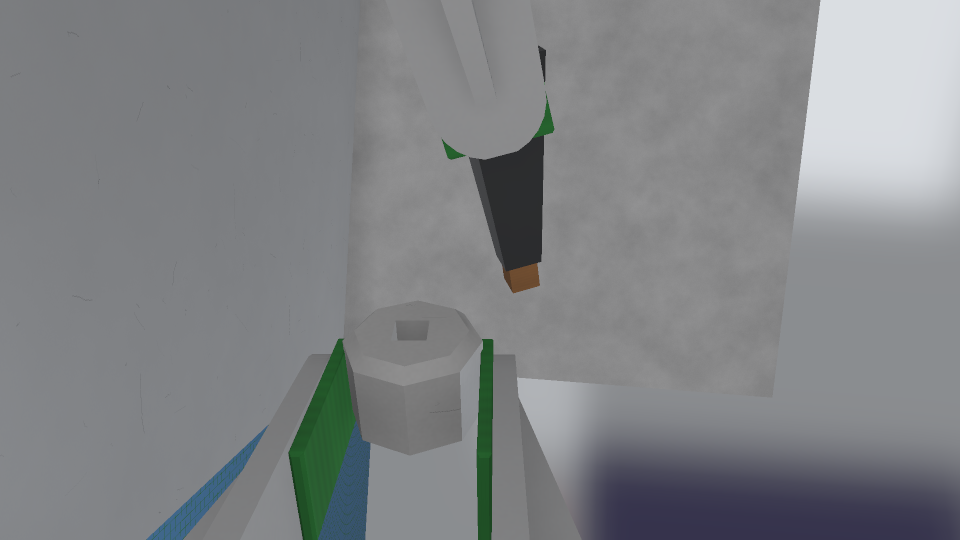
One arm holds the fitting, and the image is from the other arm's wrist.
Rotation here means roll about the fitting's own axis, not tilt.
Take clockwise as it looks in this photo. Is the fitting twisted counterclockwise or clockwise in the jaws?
counterclockwise

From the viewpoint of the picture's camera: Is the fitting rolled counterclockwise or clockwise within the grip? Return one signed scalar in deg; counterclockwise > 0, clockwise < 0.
+16

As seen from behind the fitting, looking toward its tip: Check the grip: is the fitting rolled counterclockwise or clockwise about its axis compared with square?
counterclockwise

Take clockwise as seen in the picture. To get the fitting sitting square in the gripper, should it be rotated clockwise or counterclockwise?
clockwise
